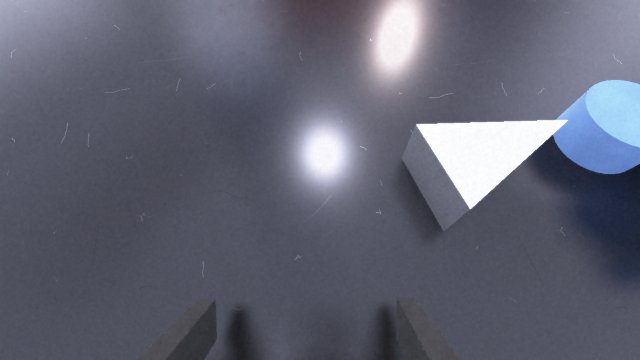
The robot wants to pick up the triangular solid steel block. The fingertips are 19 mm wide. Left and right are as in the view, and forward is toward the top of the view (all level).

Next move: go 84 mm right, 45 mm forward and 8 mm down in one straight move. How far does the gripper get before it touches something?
All the way
